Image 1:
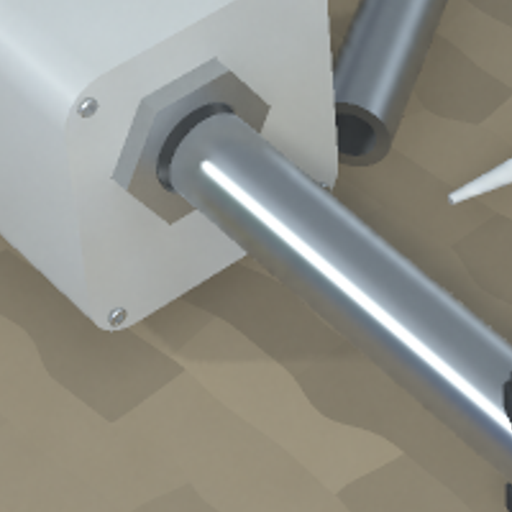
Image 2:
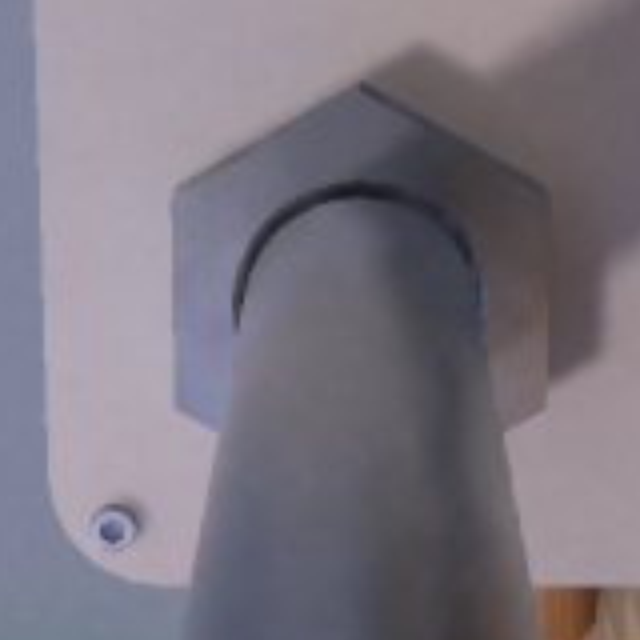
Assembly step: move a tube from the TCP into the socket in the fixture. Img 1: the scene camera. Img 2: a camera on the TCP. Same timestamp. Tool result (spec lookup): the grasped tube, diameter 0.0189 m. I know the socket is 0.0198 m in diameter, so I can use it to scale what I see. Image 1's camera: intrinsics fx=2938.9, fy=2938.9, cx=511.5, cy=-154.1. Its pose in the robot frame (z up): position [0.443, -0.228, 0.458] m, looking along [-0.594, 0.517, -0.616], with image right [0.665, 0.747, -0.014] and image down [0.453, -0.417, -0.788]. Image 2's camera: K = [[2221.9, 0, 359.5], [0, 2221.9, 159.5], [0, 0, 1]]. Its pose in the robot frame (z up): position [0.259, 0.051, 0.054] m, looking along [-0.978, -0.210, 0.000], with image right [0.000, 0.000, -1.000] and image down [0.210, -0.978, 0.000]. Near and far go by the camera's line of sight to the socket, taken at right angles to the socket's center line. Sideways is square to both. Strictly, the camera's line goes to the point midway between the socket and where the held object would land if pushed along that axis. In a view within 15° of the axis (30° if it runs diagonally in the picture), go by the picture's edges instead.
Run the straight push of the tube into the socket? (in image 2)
Yes. It's lined up and straight, so slide it straight in.
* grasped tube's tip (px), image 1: [208, 154]
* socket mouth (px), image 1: [199, 148]
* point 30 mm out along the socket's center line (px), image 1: [293, 228]
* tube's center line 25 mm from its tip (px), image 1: [287, 221]
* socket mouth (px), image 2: [360, 305]
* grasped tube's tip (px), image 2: [360, 312]
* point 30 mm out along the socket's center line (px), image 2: [360, 425]
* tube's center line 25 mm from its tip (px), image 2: [360, 411]
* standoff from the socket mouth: 0.26 cm
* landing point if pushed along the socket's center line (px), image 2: [360, 303]
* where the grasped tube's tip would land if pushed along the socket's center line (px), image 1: [200, 147]
